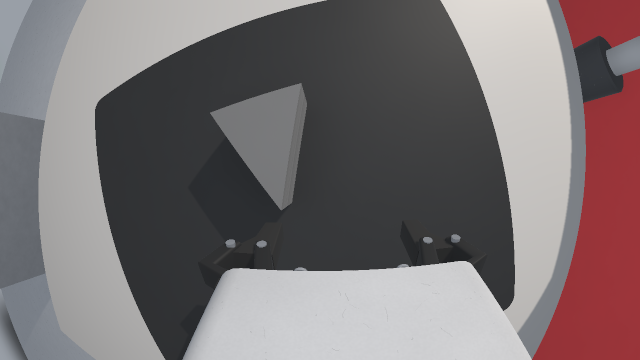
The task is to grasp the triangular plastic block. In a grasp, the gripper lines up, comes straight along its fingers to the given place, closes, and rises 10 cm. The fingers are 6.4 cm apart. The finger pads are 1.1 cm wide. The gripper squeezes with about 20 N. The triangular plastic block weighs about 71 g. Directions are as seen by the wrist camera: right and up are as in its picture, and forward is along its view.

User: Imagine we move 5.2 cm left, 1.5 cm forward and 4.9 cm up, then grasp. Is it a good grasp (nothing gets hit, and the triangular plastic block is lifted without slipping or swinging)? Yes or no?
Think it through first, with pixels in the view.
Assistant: Open fingertips: (207, 146) and (307, 142)
Their height above the table: 3.1 cm
Way in: clear.
The fingers overlap it by 1.4 cm from their tips.
Width at the pads: 3.9 cm
Once gripped, the pads press on it about 25° from head-on.
Weight: about 71 g
Center of mass: (270, 138)
The pads can hold that.
Answer: Yes

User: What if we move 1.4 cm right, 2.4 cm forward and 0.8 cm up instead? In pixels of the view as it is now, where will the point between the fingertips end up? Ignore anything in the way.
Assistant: (361, 211)

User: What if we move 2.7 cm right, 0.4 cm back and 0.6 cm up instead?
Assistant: (394, 220)
